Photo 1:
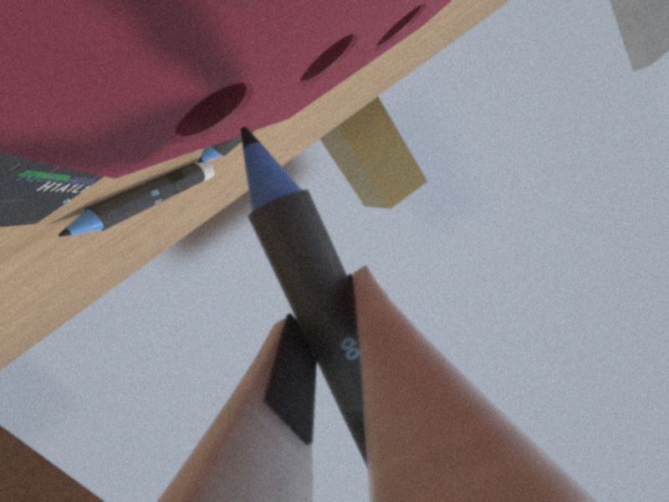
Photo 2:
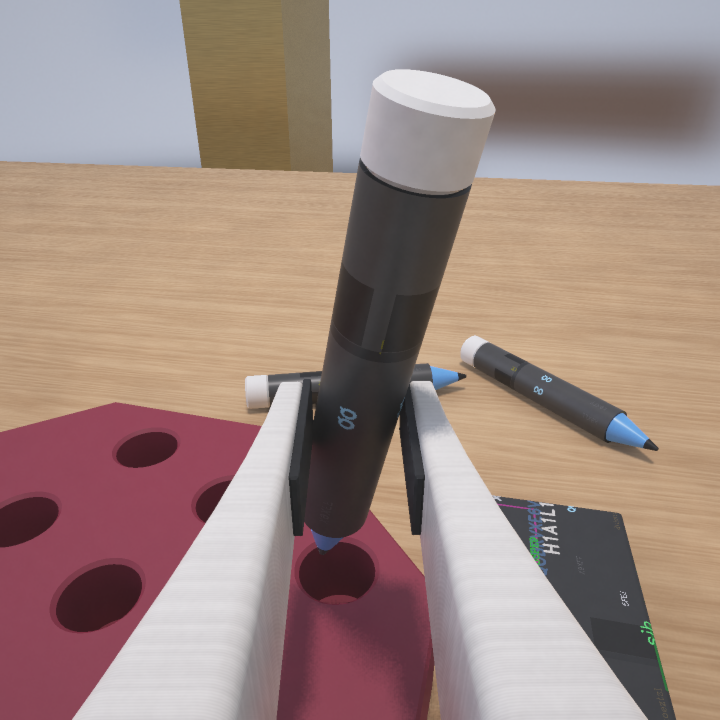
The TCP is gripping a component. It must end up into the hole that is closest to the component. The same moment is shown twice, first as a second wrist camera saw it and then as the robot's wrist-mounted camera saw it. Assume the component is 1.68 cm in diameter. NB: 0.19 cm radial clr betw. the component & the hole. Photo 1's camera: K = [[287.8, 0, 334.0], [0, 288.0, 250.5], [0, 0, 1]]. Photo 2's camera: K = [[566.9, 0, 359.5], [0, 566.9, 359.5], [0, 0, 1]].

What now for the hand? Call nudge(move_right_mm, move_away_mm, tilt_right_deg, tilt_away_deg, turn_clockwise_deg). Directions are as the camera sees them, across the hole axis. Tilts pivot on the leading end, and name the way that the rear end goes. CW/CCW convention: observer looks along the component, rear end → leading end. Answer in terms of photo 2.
nudge(3.7, -0.1, -9, 12, 0)
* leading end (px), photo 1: (243, 128)
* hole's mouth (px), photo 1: (215, 114)
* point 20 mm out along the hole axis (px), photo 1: (266, 183)
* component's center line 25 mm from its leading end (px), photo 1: (286, 219)
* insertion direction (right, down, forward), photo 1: [-0.57, -0.78, -0.25]
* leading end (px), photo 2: (322, 552)
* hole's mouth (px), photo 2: (337, 568)
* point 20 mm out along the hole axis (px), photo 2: (335, 512)
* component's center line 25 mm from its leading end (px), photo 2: (336, 495)
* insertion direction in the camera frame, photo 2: [0.00, 0.88, 0.48]
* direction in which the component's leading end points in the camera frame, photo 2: [-0.17, 0.75, 0.64]
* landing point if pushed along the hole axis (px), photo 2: (323, 568)
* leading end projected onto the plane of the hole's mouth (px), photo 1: (226, 105)
